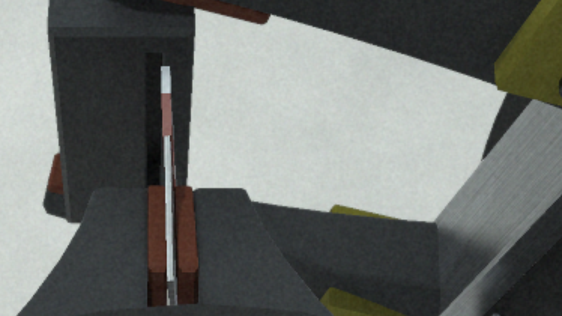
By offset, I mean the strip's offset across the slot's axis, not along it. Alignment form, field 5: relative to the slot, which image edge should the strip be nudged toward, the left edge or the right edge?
Left edge
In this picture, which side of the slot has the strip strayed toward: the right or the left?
It has strayed toward the right.
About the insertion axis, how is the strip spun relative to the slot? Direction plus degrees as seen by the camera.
CCW 3°
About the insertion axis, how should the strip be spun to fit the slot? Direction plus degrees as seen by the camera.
CW 3°
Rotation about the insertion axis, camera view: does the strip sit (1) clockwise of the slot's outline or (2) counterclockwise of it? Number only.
2
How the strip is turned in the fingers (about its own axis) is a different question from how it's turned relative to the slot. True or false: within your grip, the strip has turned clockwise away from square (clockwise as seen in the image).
False
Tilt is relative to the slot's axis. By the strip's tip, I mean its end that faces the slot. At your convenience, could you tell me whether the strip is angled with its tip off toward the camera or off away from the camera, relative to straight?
Toward
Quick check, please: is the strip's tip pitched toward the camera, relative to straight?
Yes
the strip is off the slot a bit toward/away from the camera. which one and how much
toward, 1.6 mm
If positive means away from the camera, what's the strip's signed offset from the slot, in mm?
-1.6 mm
